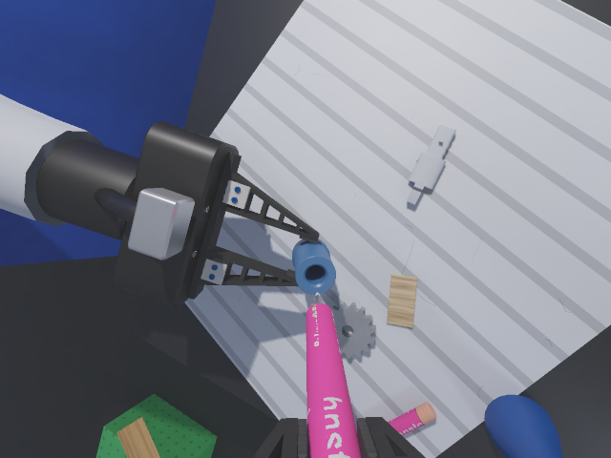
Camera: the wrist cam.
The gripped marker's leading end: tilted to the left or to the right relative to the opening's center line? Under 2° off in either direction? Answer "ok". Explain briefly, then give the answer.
Leading end at [317, 293]
50 mm back along its center line: [322, 344]
If it were straight, that would be at [329, 345]
The difference has a component of 6.8 px to the left
At about 2.43 px/mm, that's 6.8 / 2.43 = 2.8 mm
Its rear end leans asin(2.8 / 50) = 3° that way, so its leading end points to the right
So: Right
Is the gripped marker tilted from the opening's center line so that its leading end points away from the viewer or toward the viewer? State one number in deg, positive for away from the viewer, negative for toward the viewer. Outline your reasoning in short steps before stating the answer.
Leading end at [317, 293]
50 mm back along its center line: [322, 344]
If it were straight, that would be at [329, 345]
The difference has a component of 3.0 px toward the viewer
At about 2.14 px/mm, that's 3.0 / 2.14 = 1.4 mm
Its rear end leans asin(1.4 / 50) = 2° that way, so its leading end points away from the viewer
So: 2
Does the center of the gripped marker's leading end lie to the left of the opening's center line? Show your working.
Leading end at [317, 293], opening at [315, 275]
Gap along the axis ≈ 29.2 mm
Pushed straight in, it lands at [312, 274]
Its miss has a component of 2.7 px to the left
Scale that way ≈ 1.47 px/mm
Offset = 2.7 / 1.47 = 1.8 mm
So: Yes
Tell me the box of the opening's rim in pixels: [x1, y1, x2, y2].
[305, 266, 326, 285]
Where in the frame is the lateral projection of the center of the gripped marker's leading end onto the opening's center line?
[320, 294]
